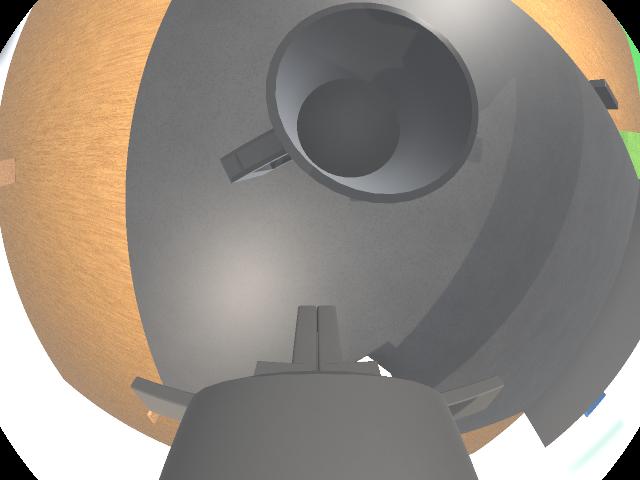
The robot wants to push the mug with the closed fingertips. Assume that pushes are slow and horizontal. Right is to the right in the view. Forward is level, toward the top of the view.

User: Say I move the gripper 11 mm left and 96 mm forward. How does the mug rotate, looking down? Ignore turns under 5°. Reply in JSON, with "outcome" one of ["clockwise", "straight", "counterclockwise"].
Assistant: {"outcome": "clockwise"}
